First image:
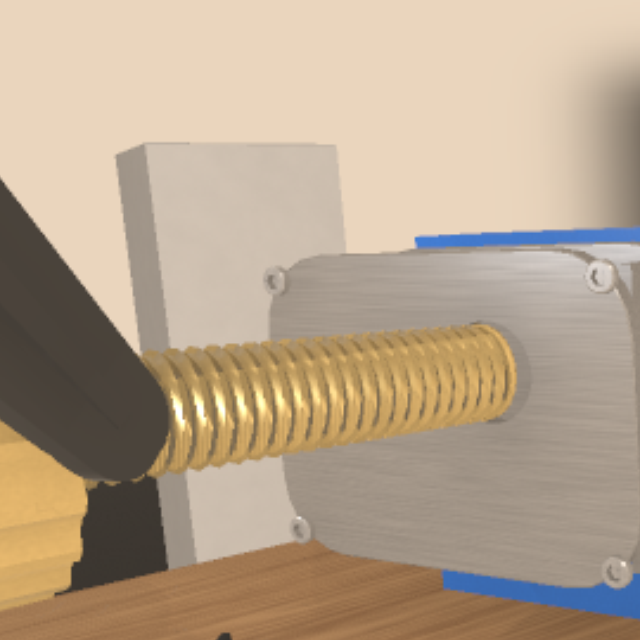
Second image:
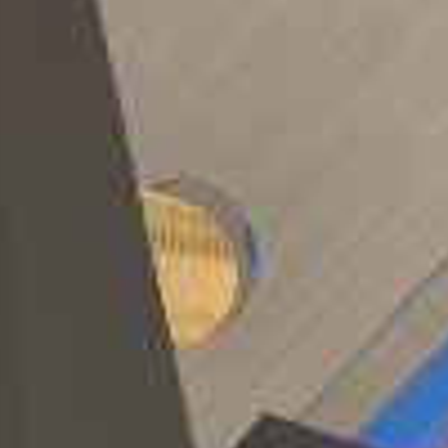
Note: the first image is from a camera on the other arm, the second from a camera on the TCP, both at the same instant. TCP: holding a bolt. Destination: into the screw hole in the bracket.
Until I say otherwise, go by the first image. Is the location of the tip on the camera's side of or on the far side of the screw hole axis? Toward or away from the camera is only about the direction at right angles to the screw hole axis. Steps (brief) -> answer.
The first image: tip at [487, 371], screw hole at [487, 372]
The second image: tip at [167, 275], screw hole at [185, 258]
Let g be the gap along the axis, d the offset away from the first image's camera, and s the offset downward in the first image
s ≈ -0.3 mm
In the first image it looks 0.0 mm out along the axis: 0.6 g + 0.8 d = 0.0
In the second image it looks 2.7 mm out along the axis: 0.51 g - 0.54 d + 0.67 s = 2.7
Solving: g = 3.2 mm, d = -2.4 mm
Answer: camera's side
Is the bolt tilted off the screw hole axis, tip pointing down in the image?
yes
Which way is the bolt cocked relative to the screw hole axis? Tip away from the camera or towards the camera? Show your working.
If it were straight, the bolt would be seen about 37° from end-on
It's seen about 52° from end-on
Its back end leans 52 - 37 = 15° away from the camera, so its tip points towards the camera
Answer: towards
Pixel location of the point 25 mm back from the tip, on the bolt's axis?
[380, 384]
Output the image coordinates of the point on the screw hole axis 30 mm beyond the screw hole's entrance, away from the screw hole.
[390, 398]
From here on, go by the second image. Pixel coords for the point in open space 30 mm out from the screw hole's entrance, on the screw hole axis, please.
[59, 276]
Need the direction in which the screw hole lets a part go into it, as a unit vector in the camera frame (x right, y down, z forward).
[0.62, -0.02, 0.78]
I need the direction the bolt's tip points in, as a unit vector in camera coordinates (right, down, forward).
[0.43, 0.14, 0.89]
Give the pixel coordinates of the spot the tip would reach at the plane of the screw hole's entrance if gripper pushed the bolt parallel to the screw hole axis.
[179, 273]
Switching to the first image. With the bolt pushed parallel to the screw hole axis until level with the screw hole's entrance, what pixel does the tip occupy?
[496, 369]
